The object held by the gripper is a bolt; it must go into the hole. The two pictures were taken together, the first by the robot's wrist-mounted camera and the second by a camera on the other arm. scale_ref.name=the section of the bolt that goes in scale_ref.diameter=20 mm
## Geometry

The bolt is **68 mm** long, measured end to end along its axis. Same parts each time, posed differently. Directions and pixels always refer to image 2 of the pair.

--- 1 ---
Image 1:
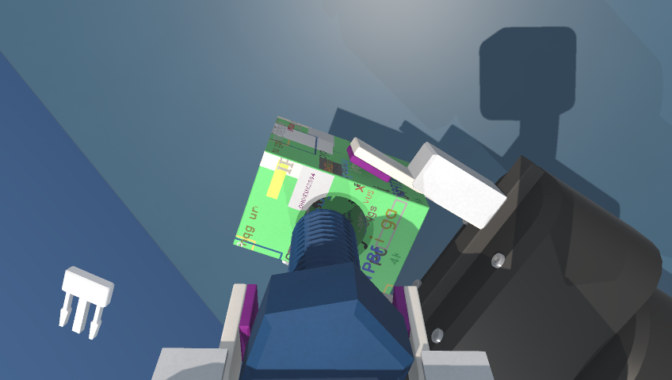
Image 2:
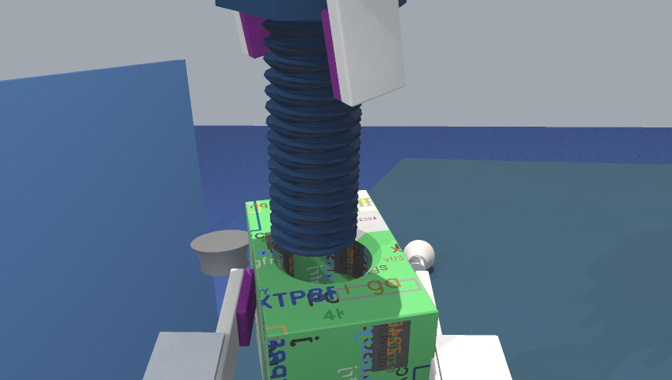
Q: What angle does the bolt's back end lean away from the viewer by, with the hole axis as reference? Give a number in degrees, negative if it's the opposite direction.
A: 0

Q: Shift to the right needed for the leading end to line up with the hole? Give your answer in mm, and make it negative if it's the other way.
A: 2.8

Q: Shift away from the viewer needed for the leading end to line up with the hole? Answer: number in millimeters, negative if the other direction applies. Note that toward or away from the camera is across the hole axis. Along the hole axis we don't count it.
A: -2.2

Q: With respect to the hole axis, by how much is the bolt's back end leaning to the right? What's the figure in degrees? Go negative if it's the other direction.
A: 1

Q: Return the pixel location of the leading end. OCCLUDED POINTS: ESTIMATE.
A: (314, 234)

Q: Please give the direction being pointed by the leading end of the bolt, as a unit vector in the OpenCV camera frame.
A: [-0.02, 0.89, 0.45]

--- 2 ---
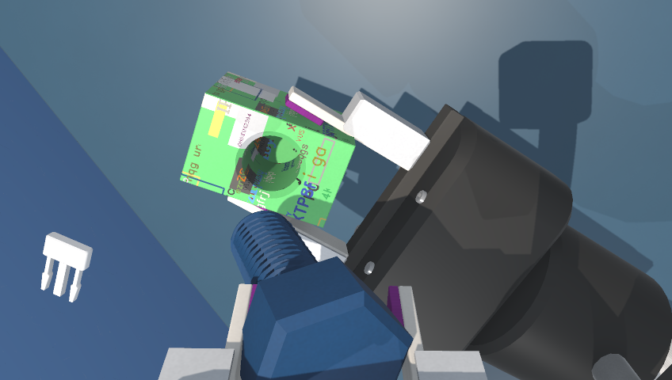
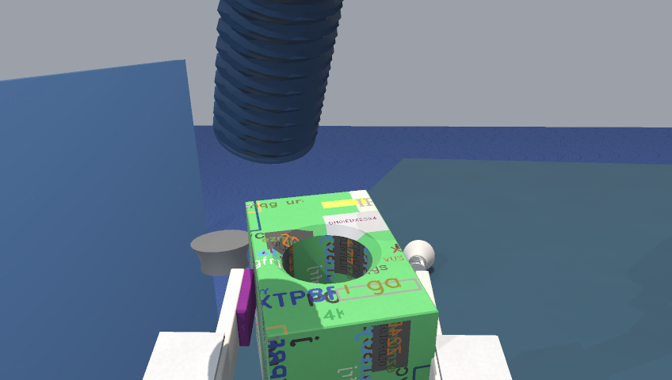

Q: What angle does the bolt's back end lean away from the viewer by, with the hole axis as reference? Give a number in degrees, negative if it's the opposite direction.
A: -17

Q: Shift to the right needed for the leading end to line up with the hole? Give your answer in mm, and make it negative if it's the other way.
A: 11.8

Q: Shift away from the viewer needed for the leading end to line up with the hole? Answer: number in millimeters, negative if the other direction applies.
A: 6.4

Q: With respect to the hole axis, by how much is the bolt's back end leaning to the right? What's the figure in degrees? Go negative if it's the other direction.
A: 9

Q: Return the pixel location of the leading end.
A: (265, 132)

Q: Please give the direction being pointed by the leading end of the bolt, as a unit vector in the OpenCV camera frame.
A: [-0.18, 0.72, 0.67]

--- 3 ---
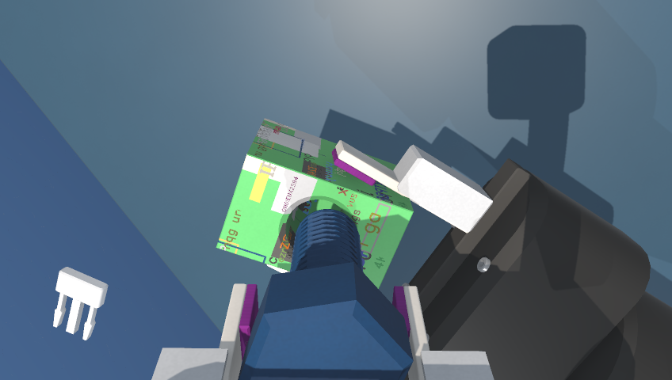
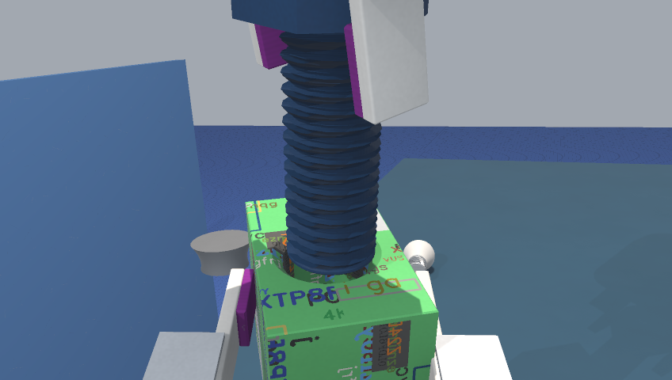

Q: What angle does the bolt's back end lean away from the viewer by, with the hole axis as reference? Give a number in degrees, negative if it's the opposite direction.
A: 0

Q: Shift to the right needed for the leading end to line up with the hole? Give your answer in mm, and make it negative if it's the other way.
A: -1.0

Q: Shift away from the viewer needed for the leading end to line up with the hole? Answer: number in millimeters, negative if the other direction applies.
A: 2.9

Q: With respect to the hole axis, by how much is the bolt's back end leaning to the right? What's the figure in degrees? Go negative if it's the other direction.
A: 1

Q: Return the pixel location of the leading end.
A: (331, 251)

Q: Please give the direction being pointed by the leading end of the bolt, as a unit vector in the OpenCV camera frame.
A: [-0.01, 0.90, 0.44]
